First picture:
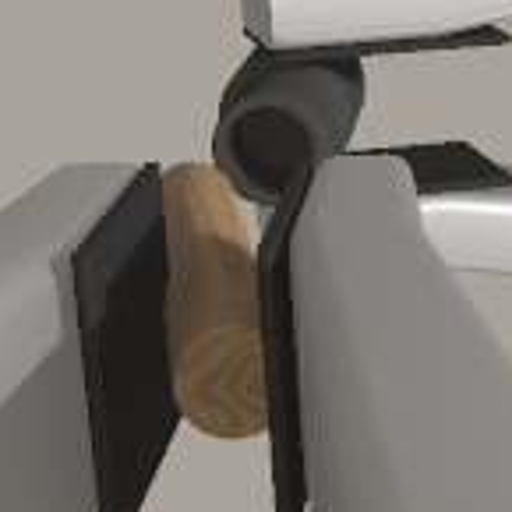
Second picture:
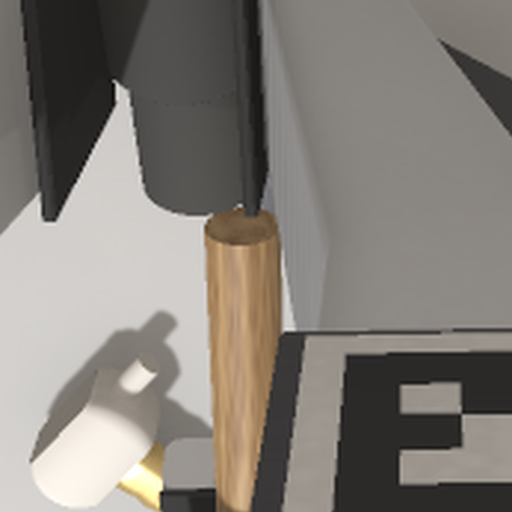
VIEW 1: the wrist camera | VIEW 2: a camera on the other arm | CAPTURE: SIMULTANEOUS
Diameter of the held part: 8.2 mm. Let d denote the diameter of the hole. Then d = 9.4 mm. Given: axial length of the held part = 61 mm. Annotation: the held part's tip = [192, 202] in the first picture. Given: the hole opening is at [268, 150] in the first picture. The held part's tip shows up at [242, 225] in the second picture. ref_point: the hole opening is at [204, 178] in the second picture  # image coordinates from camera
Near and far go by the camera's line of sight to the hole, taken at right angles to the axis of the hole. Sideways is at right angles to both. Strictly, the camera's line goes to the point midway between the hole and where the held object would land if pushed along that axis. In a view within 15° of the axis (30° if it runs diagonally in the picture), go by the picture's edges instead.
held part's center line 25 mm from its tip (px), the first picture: [205, 260]
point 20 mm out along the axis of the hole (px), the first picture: [243, 197]
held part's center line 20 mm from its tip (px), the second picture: [247, 380]
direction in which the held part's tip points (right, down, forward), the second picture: [0.02, -0.92, -0.39]
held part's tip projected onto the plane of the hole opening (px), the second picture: [233, 138]
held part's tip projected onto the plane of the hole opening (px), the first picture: [210, 174]
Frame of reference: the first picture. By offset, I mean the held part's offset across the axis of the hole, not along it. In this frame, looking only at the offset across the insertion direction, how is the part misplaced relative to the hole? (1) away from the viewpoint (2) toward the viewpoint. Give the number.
1
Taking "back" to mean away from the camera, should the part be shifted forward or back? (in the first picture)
forward
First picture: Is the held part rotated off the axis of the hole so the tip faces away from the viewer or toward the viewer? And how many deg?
8 deg away
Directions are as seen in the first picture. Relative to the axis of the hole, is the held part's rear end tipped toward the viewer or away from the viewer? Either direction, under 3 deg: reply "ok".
toward
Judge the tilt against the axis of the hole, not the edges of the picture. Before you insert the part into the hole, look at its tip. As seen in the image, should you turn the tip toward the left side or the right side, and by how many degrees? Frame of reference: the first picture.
The right side, 9 degrees
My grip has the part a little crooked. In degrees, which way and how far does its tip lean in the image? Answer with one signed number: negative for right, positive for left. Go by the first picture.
9°
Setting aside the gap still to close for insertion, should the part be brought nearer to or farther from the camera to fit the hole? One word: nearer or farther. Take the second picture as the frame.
nearer
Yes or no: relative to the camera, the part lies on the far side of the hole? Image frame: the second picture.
Yes
